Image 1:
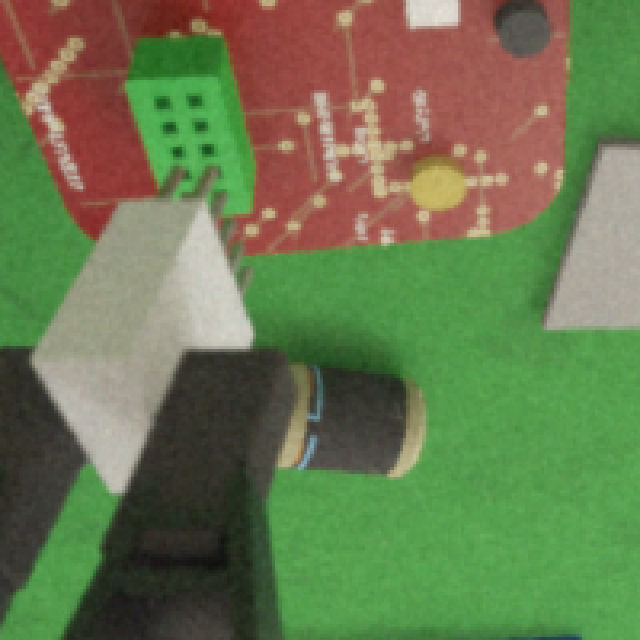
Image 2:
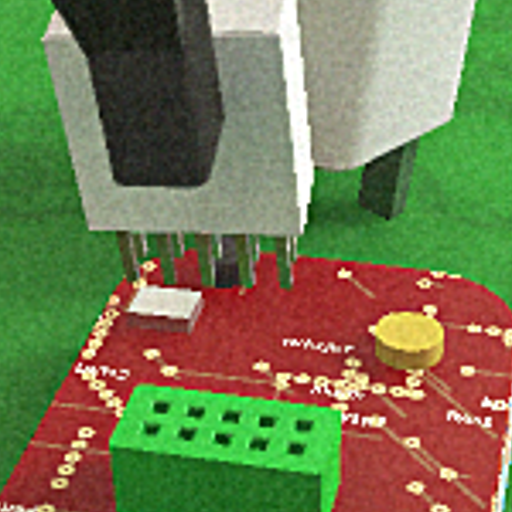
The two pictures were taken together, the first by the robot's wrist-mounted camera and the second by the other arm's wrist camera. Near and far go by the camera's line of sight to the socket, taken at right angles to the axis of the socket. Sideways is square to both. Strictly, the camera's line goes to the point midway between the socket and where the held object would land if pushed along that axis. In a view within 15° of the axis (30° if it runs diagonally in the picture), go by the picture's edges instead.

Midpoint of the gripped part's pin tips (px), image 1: (214, 220)
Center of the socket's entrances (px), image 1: (192, 151)
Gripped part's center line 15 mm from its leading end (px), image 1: (168, 322)
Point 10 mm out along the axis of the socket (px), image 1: (182, 207)
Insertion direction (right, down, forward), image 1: [-0.16, -0.70, 0.70]
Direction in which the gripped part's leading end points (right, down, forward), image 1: [0.04, -0.68, 0.73]
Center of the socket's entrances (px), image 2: (226, 426)
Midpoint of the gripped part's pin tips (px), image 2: (212, 268)
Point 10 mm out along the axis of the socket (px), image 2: (222, 339)
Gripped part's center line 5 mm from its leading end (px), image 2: (205, 227)
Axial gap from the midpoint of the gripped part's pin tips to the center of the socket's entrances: 15 mm
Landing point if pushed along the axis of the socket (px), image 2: (218, 398)
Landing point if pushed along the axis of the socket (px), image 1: (225, 137)
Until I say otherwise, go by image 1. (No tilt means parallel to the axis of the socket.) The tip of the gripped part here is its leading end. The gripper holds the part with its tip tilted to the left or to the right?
The tip is tilted to the right.
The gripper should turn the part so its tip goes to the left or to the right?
So the tip goes to the left.
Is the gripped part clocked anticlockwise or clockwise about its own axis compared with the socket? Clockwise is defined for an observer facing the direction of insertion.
Anticlockwise
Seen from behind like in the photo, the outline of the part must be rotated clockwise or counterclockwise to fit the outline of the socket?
clockwise
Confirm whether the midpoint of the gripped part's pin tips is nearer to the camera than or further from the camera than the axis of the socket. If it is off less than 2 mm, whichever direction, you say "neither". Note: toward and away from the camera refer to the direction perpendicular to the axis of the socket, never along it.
Nearer
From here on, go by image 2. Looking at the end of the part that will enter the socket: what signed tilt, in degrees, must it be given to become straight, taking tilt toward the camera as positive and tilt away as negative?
11°
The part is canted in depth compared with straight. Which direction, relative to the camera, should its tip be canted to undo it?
Toward the camera
